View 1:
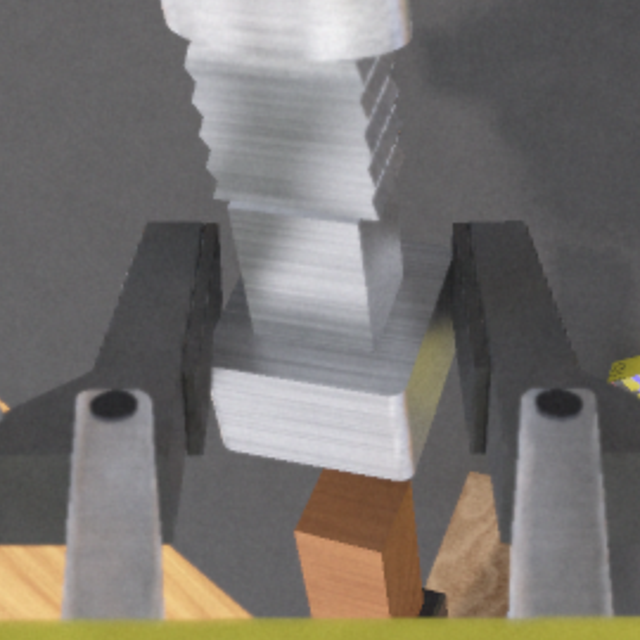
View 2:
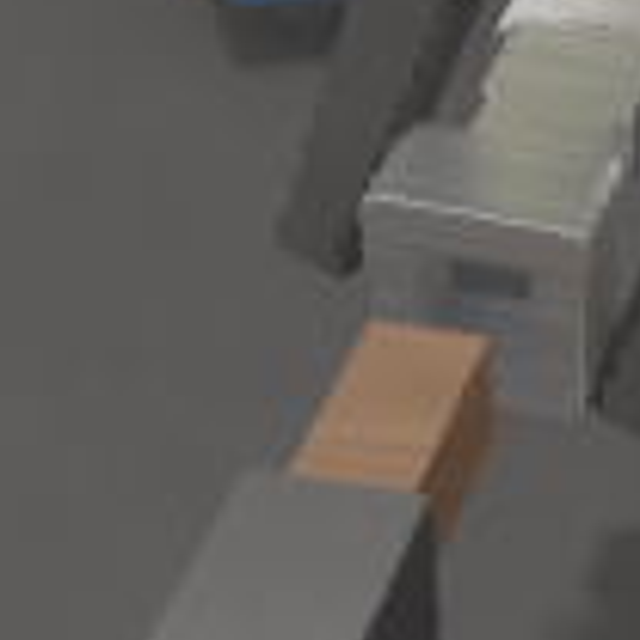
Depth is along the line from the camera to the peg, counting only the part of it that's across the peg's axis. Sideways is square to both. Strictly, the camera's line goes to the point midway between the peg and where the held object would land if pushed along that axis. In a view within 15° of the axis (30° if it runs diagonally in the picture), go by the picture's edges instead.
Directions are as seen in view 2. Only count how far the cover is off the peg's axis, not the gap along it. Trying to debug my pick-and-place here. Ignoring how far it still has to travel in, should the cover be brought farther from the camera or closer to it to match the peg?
Closer
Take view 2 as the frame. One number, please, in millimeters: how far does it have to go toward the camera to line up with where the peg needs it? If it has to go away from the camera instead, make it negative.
+3.7 mm
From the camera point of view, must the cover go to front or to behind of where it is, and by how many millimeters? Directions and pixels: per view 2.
To front, 3.7 mm
